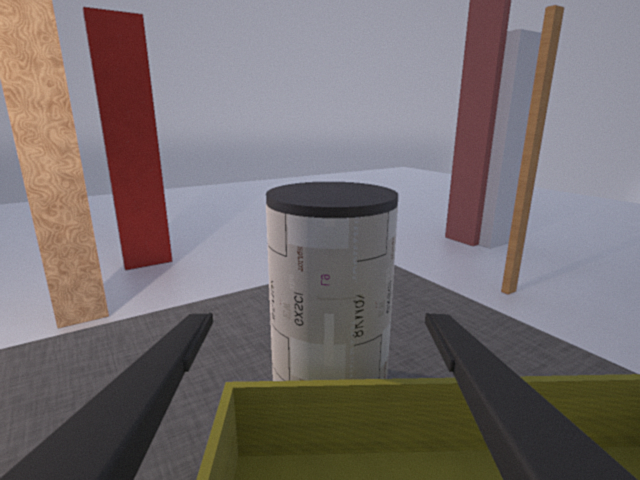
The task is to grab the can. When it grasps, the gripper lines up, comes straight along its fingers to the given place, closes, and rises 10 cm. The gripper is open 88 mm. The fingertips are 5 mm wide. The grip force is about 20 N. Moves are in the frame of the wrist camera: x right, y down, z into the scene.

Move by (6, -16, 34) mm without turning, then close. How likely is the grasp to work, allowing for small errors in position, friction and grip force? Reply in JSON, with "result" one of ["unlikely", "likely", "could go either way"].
{"result": "could go either way"}

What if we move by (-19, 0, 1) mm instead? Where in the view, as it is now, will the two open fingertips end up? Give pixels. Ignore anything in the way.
(168, 316) and (378, 317)

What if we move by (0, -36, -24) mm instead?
(194, 230) and (442, 231)

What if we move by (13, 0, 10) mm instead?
(249, 312) and (448, 313)
